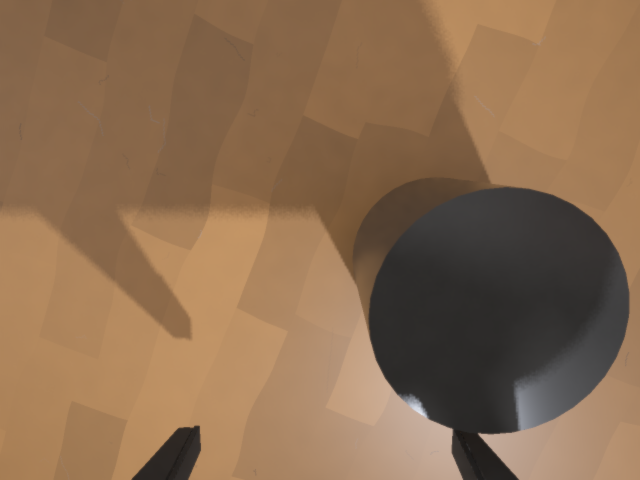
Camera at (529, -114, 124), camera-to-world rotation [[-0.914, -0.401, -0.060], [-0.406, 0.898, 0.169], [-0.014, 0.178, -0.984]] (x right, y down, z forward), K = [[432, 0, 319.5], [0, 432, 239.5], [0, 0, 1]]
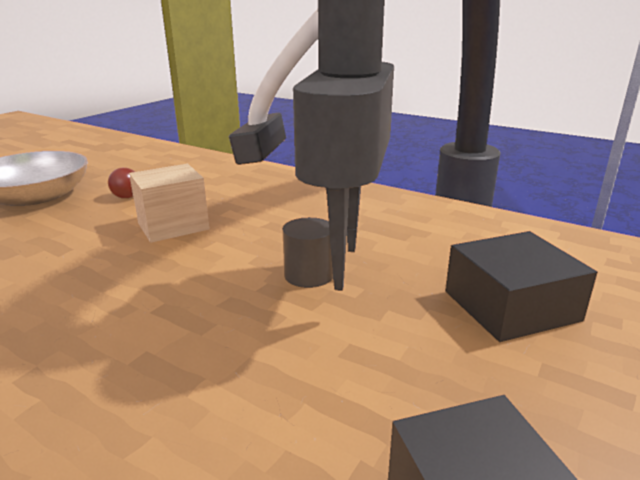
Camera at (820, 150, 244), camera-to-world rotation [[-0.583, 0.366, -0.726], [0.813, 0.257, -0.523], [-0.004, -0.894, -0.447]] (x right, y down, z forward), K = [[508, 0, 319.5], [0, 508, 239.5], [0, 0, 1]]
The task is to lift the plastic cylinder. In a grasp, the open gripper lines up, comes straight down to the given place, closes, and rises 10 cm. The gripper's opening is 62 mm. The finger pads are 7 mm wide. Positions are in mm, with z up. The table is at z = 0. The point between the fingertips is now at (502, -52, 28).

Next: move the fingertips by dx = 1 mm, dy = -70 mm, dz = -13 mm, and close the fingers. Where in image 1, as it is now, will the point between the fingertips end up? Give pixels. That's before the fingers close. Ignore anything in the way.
(436, 171)

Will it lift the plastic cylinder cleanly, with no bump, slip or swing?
No.
